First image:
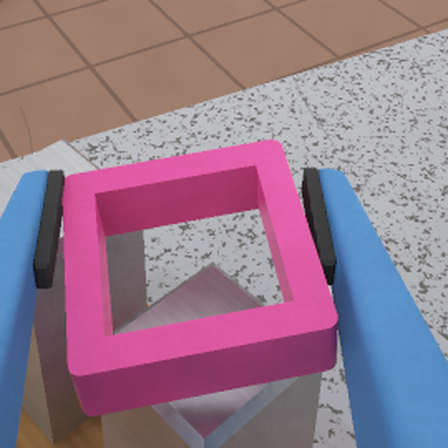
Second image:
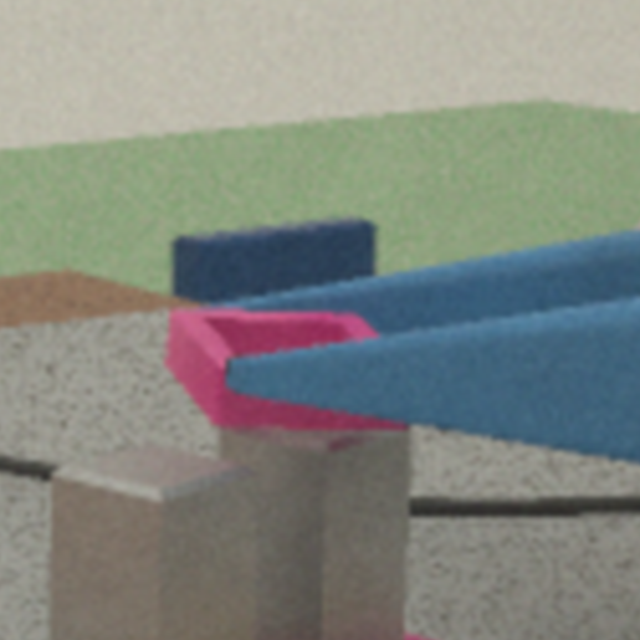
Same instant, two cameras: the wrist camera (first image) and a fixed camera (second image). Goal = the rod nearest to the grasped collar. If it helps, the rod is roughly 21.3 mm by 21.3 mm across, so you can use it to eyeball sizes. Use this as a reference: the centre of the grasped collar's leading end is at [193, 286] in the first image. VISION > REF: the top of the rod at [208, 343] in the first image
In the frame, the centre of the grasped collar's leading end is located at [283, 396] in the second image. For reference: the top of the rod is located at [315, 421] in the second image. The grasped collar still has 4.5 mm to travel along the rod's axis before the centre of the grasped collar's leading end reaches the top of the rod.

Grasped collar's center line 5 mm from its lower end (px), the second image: [287, 365]
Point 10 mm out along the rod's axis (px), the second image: [317, 358]
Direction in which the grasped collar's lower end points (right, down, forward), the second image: [-0.08, 0.93, 0.35]
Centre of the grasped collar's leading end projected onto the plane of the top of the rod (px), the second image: [282, 425]
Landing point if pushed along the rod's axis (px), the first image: [193, 309]
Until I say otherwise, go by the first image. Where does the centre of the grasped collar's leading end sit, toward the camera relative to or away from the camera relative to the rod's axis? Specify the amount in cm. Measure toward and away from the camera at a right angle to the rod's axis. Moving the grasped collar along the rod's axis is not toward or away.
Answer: Away, 0.5 cm
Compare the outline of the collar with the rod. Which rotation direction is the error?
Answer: Clockwise
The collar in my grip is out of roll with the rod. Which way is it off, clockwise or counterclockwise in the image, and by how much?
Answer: Clockwise, by 34°.
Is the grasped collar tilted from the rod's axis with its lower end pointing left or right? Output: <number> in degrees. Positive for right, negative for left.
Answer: 5
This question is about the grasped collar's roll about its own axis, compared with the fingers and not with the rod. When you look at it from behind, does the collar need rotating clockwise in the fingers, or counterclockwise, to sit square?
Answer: clockwise
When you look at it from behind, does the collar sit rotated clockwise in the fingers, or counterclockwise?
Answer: counterclockwise
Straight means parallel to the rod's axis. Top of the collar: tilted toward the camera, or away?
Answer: Toward
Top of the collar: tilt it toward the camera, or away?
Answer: Away
